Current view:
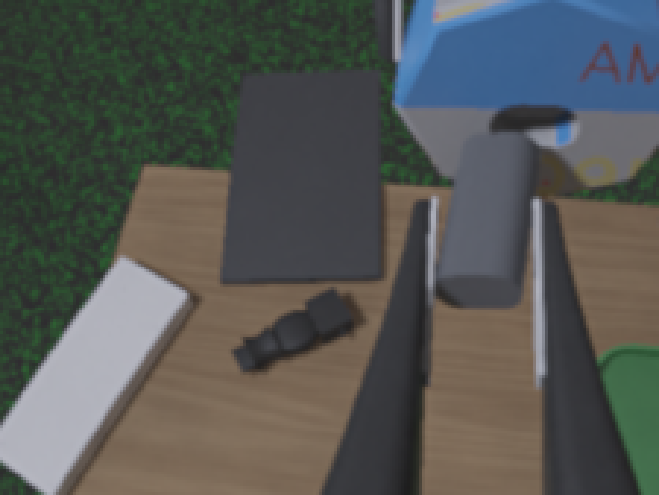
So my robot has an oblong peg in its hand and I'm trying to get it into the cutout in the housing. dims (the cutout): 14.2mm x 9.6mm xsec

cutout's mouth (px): [534, 127]
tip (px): [501, 151]
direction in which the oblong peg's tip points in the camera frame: [0.13, -0.79, 0.60]
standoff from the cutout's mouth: 2.0 mm
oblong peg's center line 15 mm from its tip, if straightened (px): [501, 225]
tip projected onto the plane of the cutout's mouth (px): [501, 142]
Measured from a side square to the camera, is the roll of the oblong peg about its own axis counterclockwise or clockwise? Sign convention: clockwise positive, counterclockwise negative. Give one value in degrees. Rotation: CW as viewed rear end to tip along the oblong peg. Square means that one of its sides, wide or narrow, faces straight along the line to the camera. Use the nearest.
-18
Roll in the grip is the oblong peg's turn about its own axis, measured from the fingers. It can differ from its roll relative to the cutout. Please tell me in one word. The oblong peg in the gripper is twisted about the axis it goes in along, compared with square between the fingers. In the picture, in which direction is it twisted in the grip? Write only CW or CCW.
CCW
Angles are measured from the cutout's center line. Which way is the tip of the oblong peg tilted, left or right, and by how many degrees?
Right, 7 degrees
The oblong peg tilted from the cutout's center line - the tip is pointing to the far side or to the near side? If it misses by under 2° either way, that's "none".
none
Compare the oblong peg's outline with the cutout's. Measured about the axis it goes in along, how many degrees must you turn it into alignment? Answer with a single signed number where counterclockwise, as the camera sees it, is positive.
-12 degrees
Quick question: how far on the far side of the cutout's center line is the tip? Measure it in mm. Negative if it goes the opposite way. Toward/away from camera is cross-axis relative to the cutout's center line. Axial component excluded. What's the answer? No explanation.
3.4
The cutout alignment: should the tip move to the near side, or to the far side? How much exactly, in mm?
3.4 mm to the near side
